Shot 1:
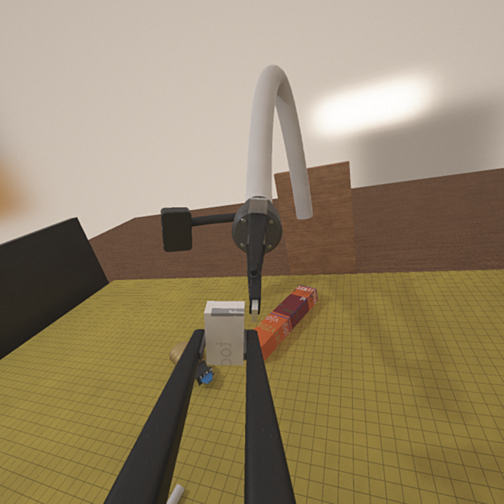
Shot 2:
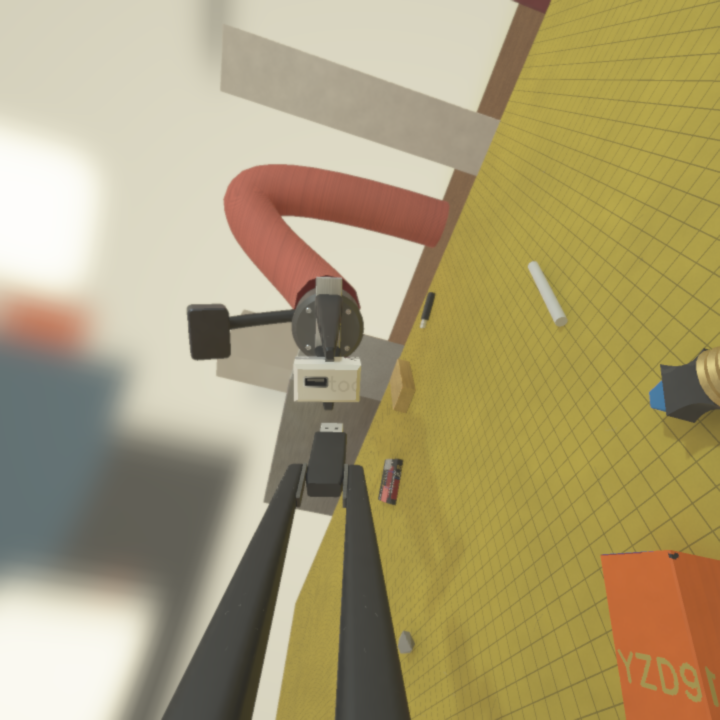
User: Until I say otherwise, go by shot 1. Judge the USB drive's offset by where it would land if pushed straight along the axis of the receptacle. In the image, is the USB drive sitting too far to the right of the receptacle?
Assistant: Yes
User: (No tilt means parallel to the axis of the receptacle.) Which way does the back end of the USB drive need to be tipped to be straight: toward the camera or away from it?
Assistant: The back end needs to be tipped away from the camera.
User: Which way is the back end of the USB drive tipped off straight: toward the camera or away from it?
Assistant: The back end is tipped toward the camera.
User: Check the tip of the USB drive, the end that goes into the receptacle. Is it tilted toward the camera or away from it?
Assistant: Away from it
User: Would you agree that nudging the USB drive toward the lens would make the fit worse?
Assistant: No
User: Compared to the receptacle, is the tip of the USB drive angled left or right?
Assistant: Left.
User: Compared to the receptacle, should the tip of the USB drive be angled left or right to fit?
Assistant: Right.
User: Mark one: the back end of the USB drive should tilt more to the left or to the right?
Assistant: left
